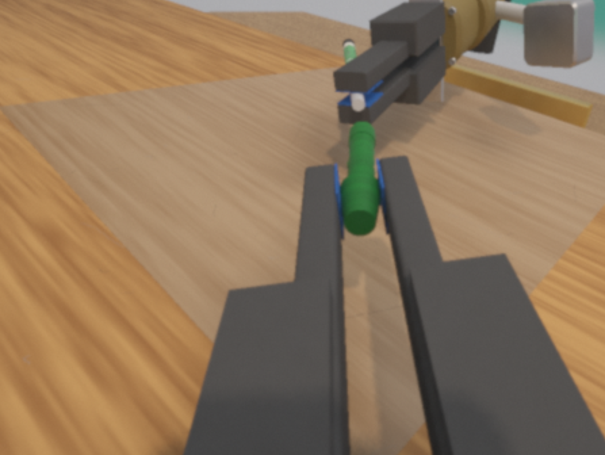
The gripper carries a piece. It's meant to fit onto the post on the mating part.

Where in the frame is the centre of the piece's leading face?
(362, 133)
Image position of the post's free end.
(358, 104)
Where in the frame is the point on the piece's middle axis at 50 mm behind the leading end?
(360, 202)
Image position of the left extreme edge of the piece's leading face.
(349, 134)
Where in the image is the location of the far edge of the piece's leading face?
(364, 144)
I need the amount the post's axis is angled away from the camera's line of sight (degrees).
21°
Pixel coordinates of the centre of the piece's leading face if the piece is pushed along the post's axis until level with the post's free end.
(358, 111)
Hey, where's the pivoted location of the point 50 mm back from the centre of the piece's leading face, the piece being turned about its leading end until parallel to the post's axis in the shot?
(373, 201)
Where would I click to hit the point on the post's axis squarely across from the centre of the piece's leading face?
(362, 126)
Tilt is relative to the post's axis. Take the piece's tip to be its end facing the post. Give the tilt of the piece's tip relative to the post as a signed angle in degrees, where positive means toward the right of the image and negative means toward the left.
+4°
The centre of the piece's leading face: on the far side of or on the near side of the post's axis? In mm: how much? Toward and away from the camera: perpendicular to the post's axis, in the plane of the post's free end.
far side, 3.1 mm
